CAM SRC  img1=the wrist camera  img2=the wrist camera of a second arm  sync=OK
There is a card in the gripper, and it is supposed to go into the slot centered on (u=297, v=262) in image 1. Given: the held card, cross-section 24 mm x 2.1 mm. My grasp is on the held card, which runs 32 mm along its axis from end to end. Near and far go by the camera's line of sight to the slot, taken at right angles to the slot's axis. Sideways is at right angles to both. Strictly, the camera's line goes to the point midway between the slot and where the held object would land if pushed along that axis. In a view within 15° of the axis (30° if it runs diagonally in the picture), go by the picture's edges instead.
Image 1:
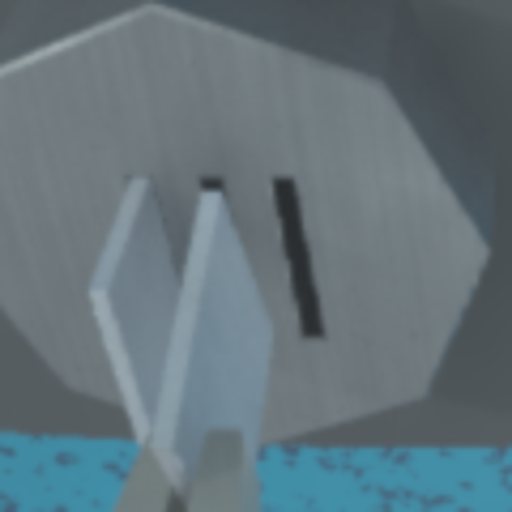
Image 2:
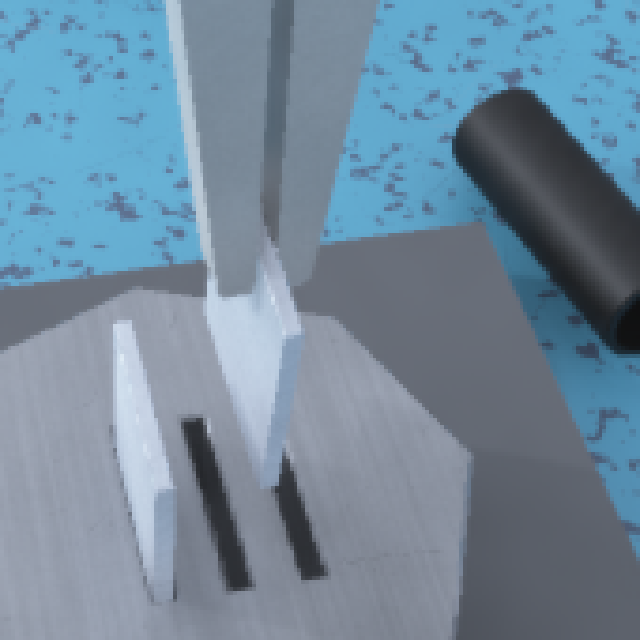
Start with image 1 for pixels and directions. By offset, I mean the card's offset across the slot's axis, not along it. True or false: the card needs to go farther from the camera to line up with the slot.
True

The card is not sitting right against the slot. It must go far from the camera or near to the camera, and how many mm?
Far from the camera, by 5 mm.

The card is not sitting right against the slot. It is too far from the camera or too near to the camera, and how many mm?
Too near to the camera, by 5 mm.

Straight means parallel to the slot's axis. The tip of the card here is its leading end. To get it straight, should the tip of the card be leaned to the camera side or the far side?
Lean it 9° to the far side.

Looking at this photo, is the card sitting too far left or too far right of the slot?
It's sitting too far left.

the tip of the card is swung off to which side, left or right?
left

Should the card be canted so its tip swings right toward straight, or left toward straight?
Right

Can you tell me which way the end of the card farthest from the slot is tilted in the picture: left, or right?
Right

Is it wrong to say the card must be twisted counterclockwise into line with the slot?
Yes

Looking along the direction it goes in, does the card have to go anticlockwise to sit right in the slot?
No

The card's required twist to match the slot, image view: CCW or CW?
CW
